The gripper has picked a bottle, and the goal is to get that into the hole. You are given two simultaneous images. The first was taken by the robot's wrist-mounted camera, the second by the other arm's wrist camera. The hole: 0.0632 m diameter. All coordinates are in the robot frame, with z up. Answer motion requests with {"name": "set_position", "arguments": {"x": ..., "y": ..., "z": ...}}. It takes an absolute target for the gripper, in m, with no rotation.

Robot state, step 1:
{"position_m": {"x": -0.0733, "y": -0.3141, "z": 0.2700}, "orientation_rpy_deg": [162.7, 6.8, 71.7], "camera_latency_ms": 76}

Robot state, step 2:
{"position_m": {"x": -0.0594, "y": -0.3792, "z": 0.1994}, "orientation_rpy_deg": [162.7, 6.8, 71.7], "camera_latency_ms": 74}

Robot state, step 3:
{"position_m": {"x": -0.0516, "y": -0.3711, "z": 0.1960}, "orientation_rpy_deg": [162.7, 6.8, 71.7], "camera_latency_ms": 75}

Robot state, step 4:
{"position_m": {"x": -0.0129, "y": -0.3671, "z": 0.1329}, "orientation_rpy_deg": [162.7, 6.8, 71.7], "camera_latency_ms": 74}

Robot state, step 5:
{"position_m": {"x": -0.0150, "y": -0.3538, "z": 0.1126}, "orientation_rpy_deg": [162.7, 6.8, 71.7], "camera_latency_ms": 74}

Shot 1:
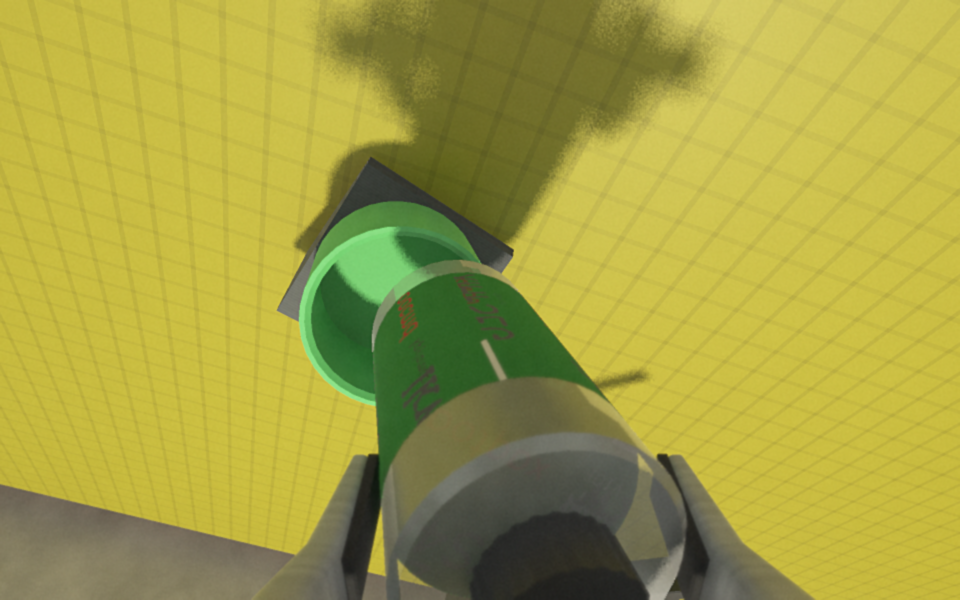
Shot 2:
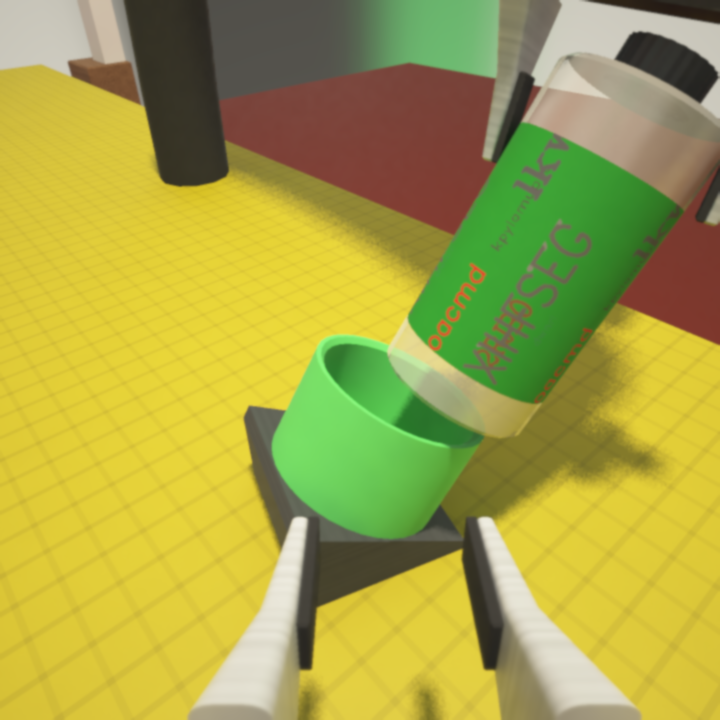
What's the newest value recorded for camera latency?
74 ms
